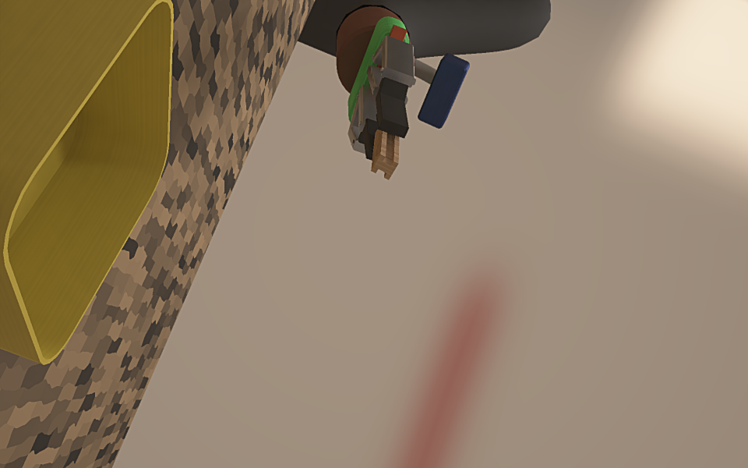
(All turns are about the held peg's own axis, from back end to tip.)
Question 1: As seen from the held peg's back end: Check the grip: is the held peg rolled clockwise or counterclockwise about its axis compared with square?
counterclockwise
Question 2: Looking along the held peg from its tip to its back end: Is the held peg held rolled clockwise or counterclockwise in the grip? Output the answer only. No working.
clockwise
